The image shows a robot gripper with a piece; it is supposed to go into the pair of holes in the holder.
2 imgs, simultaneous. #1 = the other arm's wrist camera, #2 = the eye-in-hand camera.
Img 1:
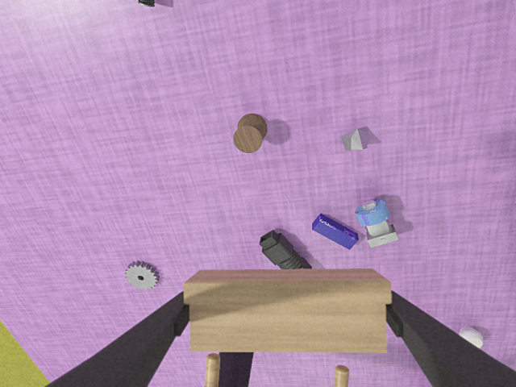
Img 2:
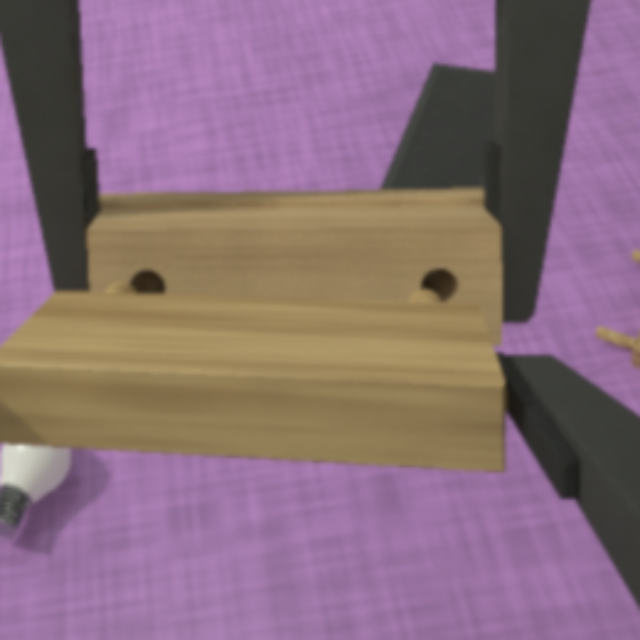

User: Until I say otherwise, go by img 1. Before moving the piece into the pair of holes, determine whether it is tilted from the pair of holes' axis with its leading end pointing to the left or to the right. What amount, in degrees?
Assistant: Right, 5°
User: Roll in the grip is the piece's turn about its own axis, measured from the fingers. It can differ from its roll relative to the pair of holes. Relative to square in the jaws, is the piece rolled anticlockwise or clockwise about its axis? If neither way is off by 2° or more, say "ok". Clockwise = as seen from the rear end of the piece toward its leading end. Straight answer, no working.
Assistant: ok
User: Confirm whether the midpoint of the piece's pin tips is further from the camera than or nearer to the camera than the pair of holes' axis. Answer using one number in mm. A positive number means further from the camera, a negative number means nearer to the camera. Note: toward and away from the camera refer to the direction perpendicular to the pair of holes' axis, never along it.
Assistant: 0.1
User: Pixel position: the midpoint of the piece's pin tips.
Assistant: x=277, y=361
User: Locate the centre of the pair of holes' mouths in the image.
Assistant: x=286, y=341
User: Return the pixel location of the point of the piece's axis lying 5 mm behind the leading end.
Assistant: x=276, y=375
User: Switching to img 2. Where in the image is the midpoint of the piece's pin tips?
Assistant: x=269, y=300
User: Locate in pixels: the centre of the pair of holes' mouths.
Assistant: x=291, y=287
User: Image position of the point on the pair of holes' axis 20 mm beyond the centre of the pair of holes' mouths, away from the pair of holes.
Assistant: x=294, y=326
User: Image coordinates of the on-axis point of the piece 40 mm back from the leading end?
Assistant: x=239, y=396
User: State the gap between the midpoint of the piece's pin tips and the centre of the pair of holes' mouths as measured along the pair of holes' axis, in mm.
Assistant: 7.2 mm
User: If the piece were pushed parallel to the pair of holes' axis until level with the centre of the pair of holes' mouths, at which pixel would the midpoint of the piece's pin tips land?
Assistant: x=269, y=287
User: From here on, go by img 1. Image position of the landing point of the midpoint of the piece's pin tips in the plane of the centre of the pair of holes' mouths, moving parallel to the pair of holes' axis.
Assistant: x=276, y=341
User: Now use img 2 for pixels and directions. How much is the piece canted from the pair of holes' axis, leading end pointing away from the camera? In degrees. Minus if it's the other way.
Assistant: 0
